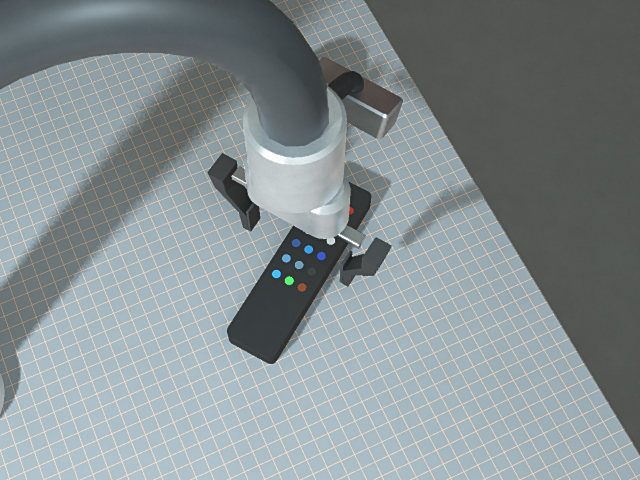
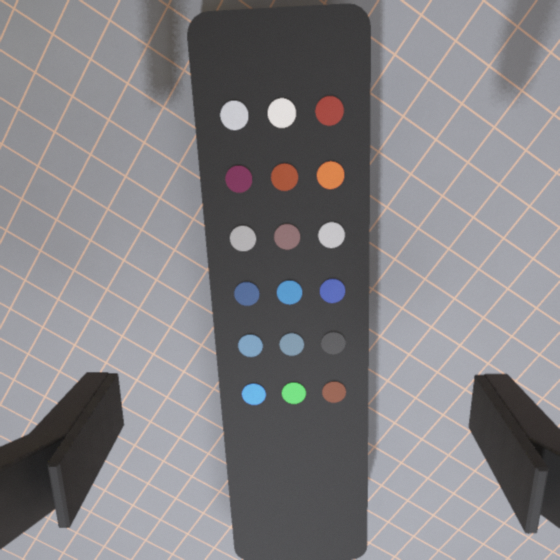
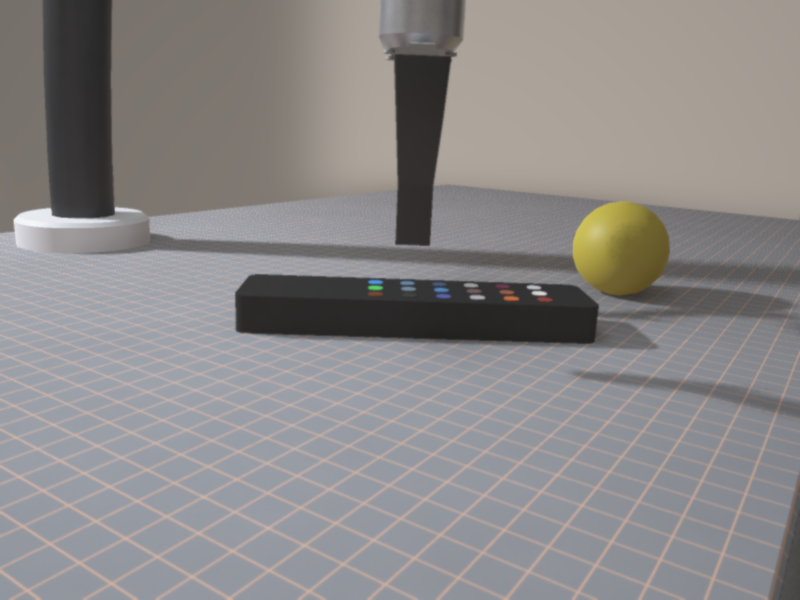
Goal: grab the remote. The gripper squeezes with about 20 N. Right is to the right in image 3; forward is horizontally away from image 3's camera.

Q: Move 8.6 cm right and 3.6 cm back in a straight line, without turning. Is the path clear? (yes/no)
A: yes
